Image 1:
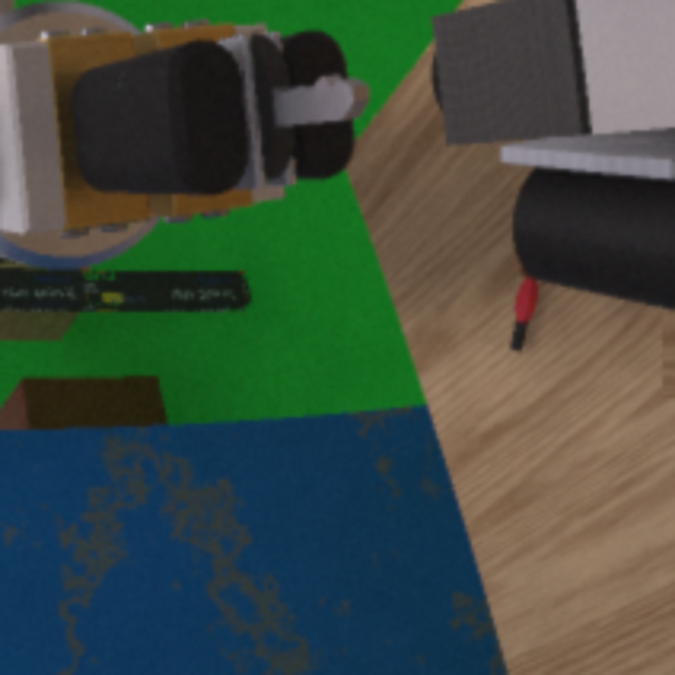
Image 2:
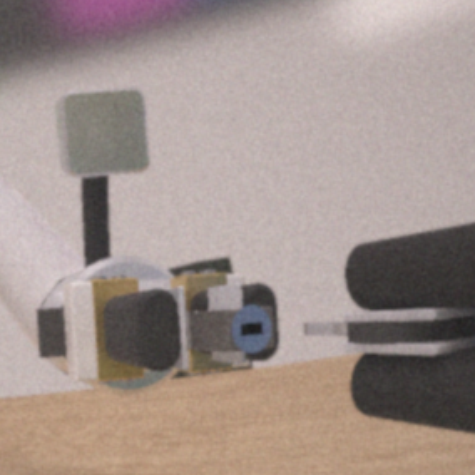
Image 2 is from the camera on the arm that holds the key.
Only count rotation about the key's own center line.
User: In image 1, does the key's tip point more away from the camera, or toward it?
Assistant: Toward
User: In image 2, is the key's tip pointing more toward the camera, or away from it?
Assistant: Away
